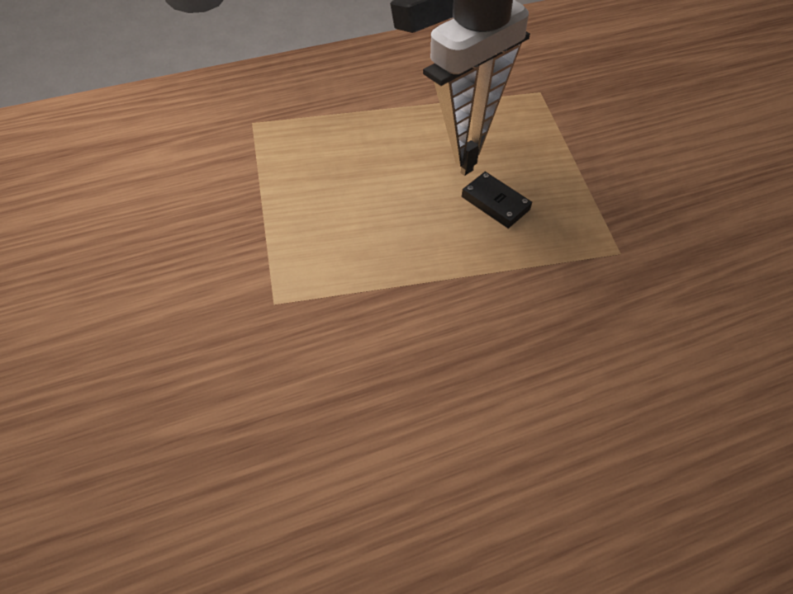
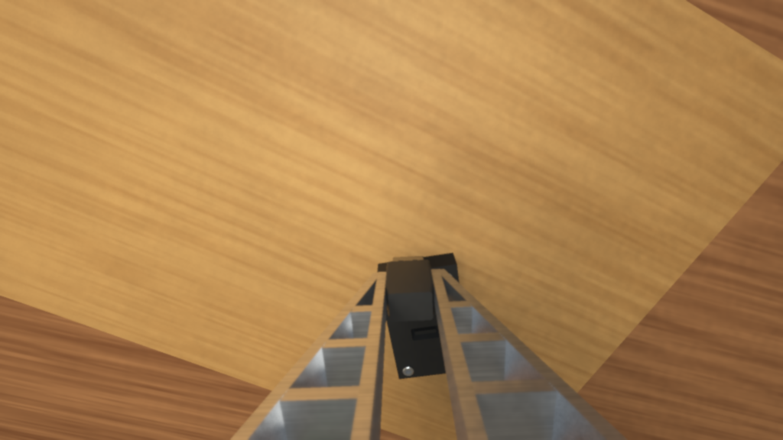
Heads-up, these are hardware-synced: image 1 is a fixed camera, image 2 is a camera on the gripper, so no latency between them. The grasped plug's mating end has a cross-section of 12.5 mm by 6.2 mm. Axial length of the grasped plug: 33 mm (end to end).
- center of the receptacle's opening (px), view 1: (500, 197)
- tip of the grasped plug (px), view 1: (467, 171)
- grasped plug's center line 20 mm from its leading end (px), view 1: (468, 156)
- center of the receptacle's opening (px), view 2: (425, 333)
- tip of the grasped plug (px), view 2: (408, 263)
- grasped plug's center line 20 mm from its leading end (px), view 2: (409, 287)
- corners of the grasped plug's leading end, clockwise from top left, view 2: (392, 257), (423, 255), (423, 269), (393, 270)
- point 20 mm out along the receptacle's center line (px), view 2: (429, 364)
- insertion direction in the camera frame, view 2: [0.02, -0.36, 0.93]
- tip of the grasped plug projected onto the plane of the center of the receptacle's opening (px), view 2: (407, 255)
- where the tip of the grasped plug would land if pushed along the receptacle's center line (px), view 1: (466, 177)
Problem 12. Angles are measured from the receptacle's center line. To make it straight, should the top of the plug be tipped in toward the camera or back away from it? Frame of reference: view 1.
It should be tipped 1.7 degrees in toward the camera.
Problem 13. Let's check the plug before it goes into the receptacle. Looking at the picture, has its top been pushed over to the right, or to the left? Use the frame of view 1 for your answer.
Left
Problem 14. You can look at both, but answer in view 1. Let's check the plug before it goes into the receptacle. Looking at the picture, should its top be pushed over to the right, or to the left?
Right
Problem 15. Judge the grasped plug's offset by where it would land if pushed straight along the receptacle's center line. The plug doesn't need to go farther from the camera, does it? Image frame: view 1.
No, it doesn't.
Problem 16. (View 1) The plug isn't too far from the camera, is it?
Yes, it is.
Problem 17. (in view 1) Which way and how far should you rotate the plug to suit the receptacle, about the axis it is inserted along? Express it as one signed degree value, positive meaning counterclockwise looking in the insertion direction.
+6.0°
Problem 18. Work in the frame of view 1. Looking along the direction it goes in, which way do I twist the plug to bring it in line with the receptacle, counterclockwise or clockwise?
Twist it 6.0° counterclockwise.
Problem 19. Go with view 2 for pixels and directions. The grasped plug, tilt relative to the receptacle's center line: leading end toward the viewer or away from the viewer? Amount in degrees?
3.0° away
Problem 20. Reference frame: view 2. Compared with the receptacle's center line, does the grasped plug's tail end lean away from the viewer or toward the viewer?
toward
